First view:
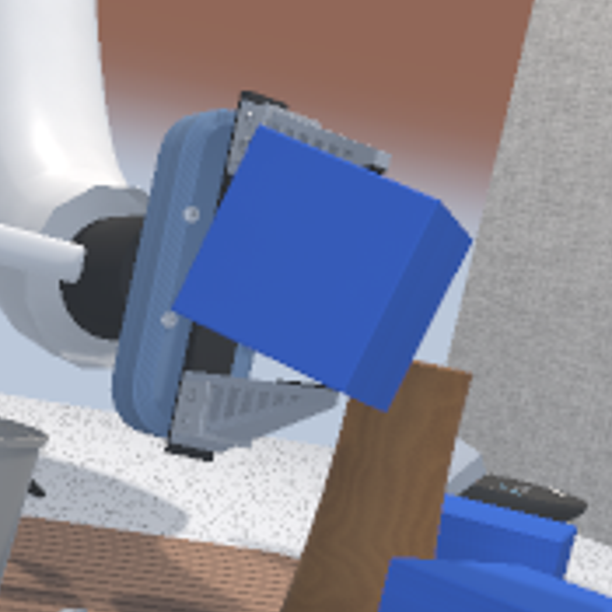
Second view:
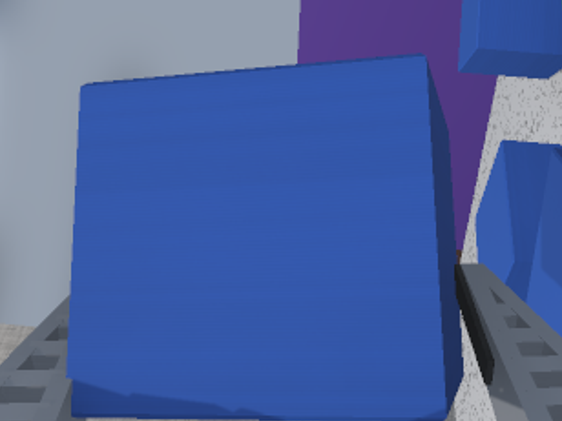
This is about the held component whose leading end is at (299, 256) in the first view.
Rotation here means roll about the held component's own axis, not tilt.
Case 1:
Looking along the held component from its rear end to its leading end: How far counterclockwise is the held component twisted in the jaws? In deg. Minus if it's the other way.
15
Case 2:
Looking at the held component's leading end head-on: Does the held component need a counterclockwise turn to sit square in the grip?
Yes
